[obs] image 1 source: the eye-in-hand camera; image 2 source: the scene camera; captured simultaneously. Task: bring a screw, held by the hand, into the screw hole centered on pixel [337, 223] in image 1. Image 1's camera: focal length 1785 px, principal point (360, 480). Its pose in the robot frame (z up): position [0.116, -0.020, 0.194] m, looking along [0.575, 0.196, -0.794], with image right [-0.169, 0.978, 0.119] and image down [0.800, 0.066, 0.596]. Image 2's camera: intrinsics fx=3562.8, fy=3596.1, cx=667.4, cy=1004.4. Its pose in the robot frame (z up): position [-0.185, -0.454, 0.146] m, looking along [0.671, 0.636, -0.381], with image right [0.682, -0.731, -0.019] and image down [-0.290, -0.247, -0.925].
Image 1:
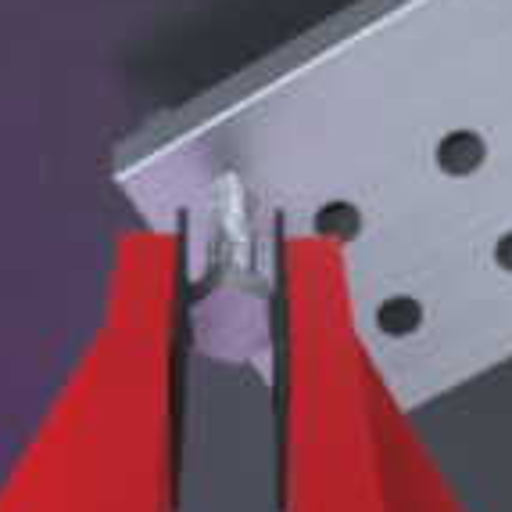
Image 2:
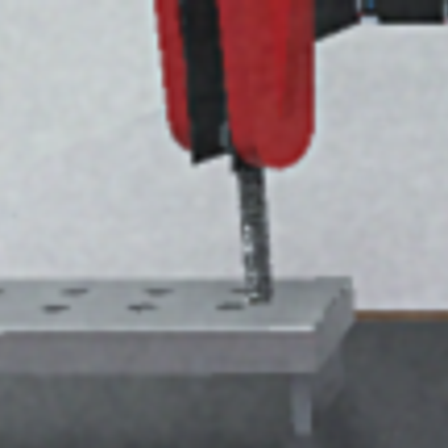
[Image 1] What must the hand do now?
Swing the screw's back end 3° right and 6° farther from the camera, pivoting on its leading end. Shift the screw 10.4 mm right and 7.1 mm farther from the camera. Then slide it straight in.
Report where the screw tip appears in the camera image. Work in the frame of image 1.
(231, 194)
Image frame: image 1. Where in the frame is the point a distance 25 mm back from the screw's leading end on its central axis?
(230, 302)
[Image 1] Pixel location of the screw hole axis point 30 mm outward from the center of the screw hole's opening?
(372, 378)
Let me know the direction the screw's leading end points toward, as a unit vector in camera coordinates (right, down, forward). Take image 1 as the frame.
[-0.06, -0.53, 0.85]
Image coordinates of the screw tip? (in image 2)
(259, 301)
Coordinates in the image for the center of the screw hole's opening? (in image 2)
(230, 307)
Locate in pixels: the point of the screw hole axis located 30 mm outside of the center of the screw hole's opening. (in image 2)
(218, 125)
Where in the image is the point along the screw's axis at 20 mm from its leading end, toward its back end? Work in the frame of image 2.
(251, 181)
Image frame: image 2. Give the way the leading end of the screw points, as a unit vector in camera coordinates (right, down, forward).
[0.02, 0.88, 0.48]
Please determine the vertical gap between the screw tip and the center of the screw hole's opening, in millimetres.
3.0 mm
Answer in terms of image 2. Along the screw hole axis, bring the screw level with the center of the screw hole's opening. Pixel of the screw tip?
(260, 319)
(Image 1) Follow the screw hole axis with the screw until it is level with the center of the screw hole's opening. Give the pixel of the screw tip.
(229, 180)
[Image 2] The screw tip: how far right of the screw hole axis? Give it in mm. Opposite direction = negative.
+5.0
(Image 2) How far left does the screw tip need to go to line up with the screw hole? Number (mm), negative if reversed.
+5.0
